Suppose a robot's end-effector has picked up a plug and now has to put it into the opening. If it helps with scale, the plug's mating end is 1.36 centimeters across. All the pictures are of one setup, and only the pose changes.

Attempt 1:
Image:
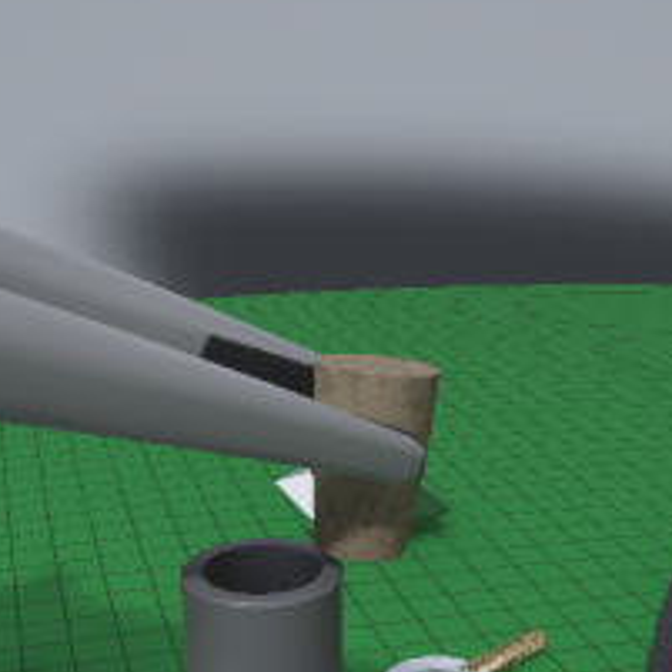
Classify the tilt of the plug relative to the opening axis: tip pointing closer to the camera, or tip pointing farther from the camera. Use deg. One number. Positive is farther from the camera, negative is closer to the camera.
-6
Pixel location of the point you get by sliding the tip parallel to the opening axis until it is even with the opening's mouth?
(359, 559)

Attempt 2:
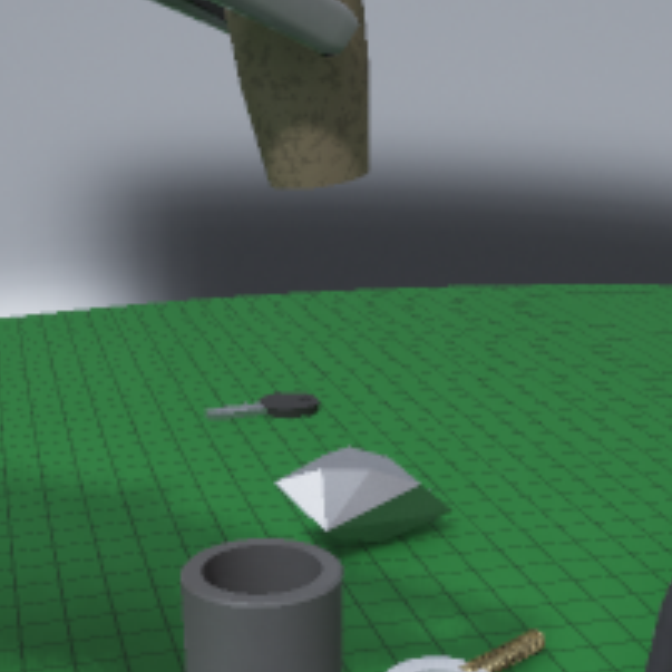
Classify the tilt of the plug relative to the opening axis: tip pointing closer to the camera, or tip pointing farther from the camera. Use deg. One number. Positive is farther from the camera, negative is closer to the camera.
5
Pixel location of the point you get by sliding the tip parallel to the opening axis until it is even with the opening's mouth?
(317, 563)

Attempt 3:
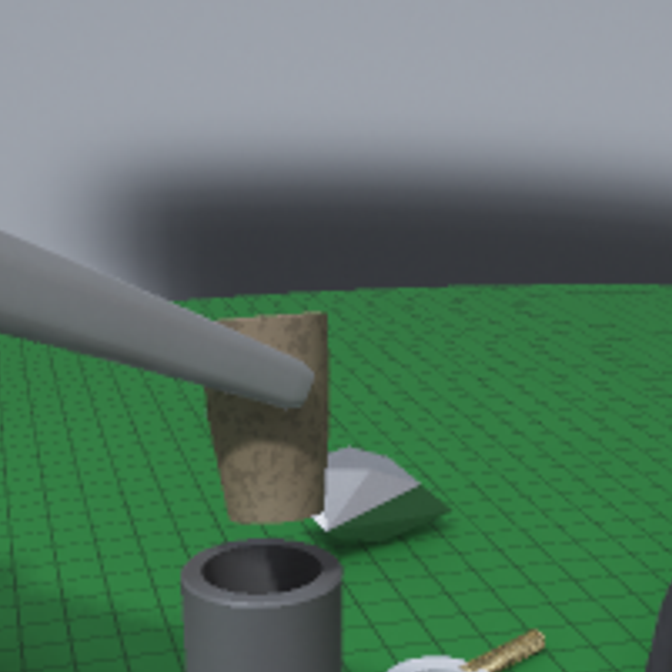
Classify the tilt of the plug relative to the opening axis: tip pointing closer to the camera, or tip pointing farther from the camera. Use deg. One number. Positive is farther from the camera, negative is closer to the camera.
-12
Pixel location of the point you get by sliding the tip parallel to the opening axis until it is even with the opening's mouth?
(277, 582)

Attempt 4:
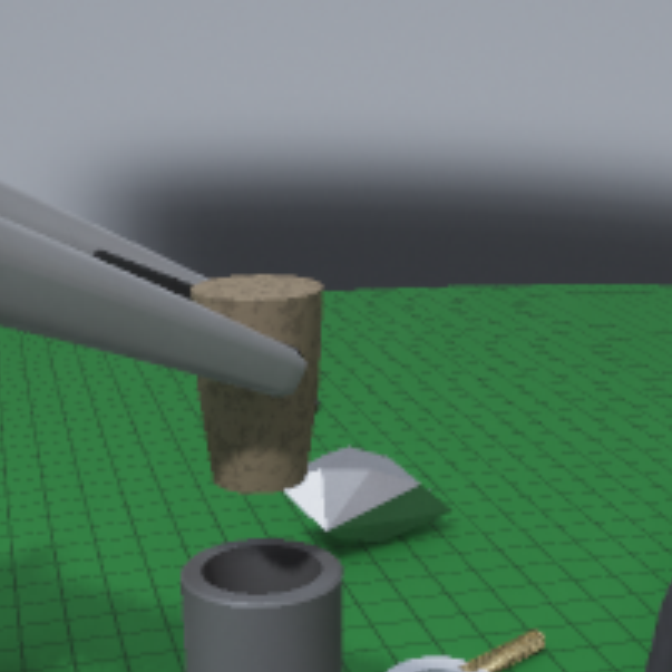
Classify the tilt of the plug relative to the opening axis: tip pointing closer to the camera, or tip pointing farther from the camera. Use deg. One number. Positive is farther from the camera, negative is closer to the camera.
0
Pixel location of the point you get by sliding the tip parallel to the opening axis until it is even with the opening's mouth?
(261, 568)

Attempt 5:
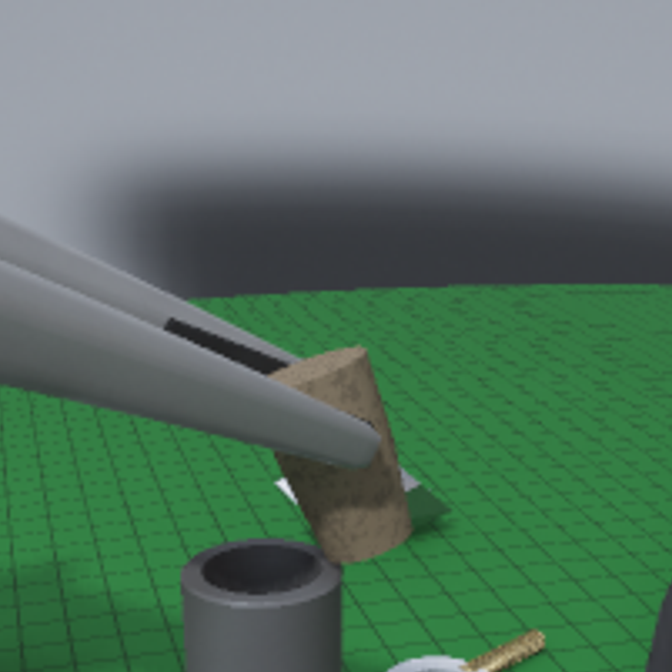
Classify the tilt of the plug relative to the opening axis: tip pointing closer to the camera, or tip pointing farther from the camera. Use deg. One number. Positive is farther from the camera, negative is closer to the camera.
-4
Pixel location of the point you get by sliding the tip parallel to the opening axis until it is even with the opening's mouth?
(369, 561)

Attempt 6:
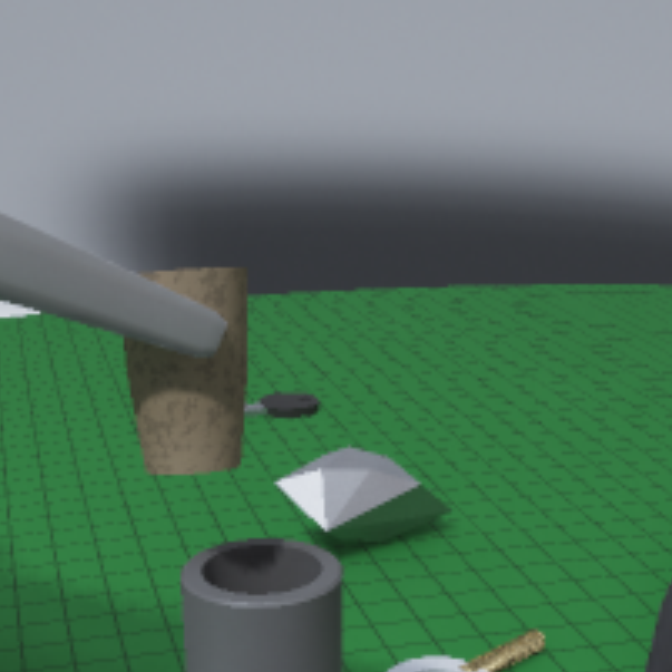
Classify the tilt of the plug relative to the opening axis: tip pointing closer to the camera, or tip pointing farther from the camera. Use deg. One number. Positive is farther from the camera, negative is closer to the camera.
-12
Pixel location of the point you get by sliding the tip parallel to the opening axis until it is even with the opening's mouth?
(198, 575)

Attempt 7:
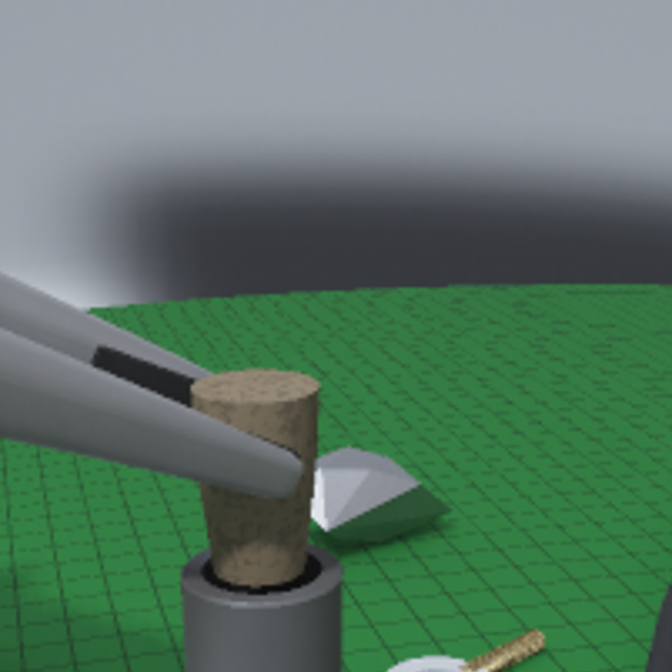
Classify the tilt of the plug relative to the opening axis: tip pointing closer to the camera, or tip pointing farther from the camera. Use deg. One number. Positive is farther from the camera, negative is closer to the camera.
0
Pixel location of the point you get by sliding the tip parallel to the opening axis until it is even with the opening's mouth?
(259, 568)

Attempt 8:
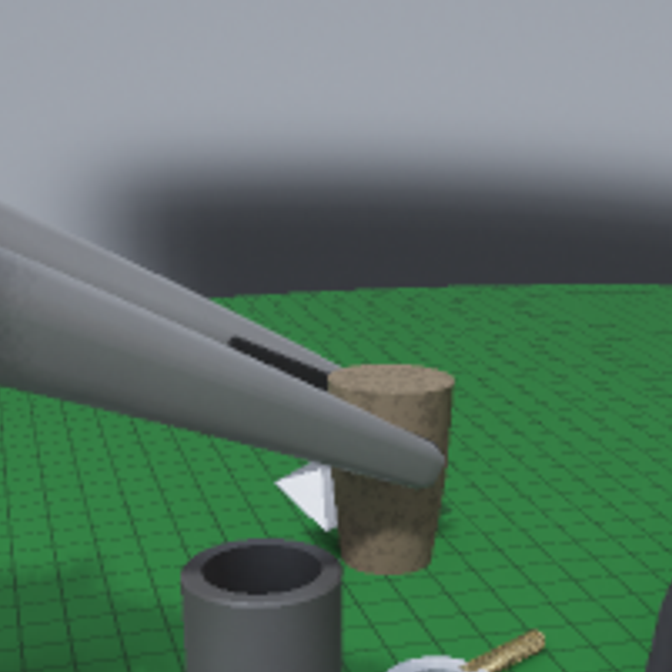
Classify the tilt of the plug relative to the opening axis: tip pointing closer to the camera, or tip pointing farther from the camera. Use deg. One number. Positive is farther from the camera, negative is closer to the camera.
-2
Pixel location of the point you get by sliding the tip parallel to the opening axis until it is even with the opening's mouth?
(386, 560)
